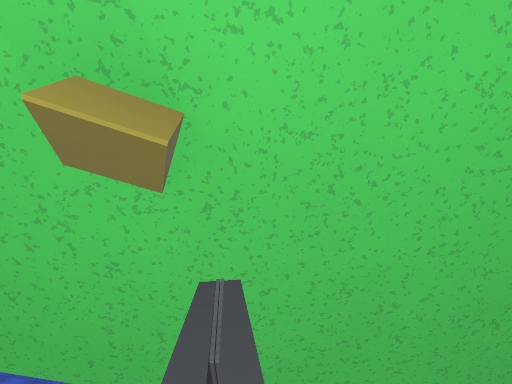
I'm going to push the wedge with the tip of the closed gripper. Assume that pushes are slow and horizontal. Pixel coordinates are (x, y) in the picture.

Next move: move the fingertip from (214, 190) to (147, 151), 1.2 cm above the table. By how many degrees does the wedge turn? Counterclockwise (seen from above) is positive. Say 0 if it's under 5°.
0
